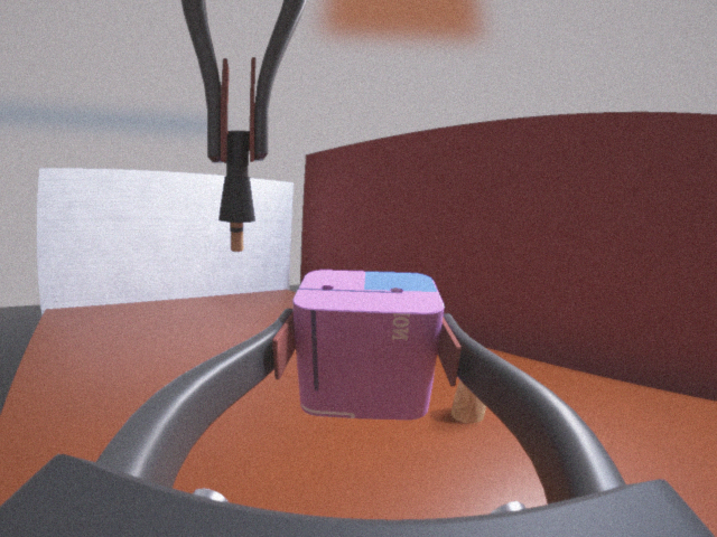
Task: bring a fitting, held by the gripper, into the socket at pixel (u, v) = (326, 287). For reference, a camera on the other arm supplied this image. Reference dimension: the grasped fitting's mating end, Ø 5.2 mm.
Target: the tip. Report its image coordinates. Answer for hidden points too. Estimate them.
(237, 250)
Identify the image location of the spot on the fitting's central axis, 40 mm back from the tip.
(238, 143)
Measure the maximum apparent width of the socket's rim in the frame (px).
14 px
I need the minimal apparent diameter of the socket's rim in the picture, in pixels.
5 px
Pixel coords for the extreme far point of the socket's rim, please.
(326, 285)
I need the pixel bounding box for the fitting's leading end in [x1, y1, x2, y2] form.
[231, 248, 243, 252]
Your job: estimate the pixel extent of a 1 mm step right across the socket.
2.4
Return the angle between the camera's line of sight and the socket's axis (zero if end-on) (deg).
68°
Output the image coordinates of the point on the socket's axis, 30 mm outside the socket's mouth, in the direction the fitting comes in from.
(326, 214)
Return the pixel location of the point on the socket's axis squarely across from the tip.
(326, 244)
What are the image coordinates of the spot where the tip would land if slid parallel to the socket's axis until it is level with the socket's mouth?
(241, 294)
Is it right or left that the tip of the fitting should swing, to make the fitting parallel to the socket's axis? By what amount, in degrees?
right, 3°
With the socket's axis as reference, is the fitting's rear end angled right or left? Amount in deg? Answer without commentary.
right, 3°
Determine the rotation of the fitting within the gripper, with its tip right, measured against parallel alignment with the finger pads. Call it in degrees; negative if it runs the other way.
-3
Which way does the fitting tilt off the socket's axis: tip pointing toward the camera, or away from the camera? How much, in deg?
0°
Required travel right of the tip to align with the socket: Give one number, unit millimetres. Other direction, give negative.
35
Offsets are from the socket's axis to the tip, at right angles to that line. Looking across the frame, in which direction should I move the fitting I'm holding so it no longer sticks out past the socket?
To the right.
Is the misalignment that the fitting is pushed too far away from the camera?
No
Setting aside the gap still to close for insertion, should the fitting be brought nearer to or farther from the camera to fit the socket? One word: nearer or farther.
farther
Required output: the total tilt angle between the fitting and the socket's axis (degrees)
3°
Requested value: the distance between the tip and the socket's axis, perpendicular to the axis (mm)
35 mm
